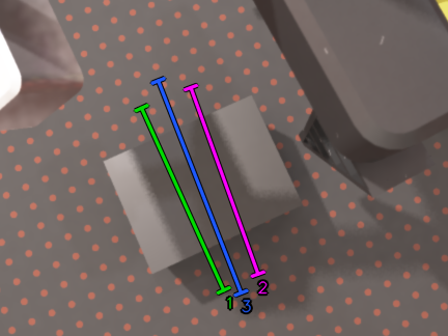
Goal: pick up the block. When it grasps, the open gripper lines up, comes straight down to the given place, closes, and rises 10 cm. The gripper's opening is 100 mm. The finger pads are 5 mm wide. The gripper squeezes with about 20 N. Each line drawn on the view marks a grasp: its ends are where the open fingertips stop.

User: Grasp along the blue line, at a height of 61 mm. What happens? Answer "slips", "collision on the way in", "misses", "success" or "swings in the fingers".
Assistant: misses
